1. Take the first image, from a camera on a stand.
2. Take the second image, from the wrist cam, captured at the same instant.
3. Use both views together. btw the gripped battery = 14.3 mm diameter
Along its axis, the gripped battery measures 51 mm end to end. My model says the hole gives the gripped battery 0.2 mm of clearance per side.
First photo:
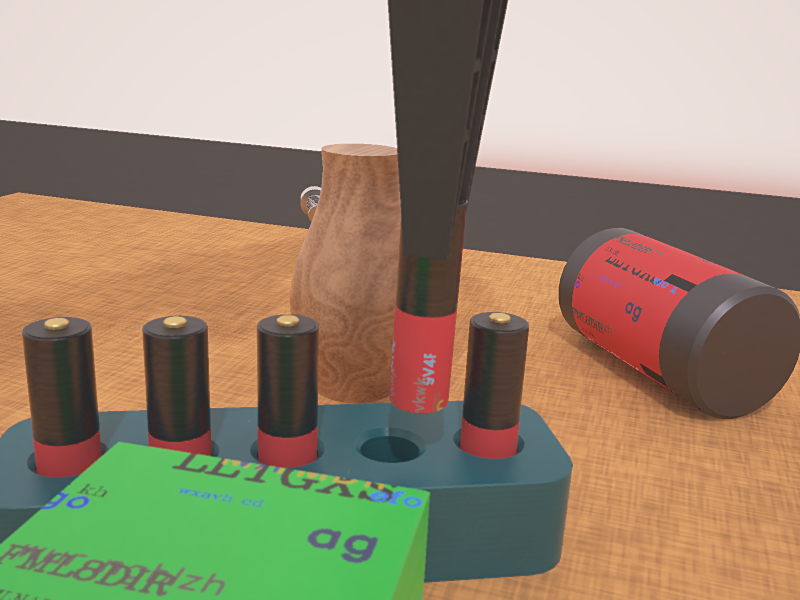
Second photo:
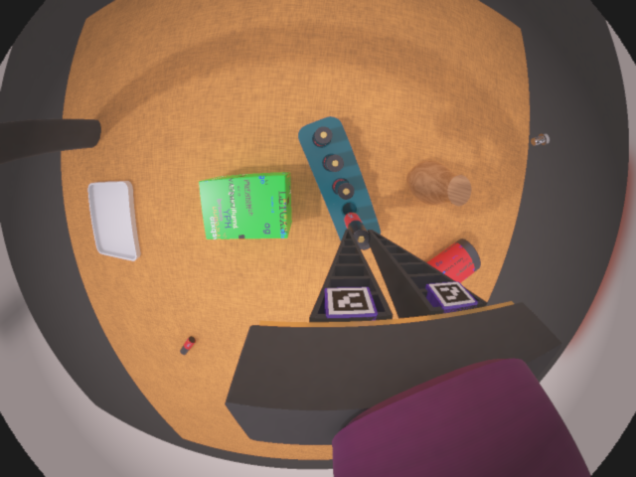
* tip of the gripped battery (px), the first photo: x=418, y=400
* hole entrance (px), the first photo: x=390, y=444
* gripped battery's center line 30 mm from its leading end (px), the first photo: x=428, y=283
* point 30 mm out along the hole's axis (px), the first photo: x=395, y=331
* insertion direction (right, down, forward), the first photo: [-0.05, 0.95, 0.32]
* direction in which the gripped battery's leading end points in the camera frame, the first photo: [-0.06, 0.93, 0.36]
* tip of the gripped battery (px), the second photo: x=351, y=219
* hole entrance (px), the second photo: x=349, y=209
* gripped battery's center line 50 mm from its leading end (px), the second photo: x=361, y=239
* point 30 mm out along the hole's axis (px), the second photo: x=355, y=217
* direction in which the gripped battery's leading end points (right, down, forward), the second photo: [0.00, -0.37, 0.93]
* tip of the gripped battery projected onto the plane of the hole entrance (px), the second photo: x=349, y=216
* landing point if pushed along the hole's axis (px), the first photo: x=415, y=448
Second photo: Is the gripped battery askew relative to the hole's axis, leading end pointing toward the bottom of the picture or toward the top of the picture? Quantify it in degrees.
up, 1 deg
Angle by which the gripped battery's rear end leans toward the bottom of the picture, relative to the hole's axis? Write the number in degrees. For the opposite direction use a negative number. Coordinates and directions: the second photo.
1
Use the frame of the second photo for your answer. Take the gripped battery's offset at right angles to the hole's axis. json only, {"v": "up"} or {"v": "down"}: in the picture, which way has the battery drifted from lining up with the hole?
{"v": "down"}
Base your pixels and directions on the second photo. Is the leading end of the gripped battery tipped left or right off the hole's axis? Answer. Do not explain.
right
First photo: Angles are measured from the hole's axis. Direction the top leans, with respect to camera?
Toward the camera.
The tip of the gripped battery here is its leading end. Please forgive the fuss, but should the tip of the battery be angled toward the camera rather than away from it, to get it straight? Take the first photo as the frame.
Yes
